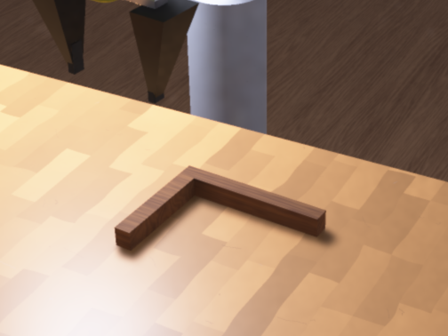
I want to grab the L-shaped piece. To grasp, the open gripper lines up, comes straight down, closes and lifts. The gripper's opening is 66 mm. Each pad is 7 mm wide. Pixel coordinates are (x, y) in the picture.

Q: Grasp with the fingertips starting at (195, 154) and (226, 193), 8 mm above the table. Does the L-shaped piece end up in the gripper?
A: No.
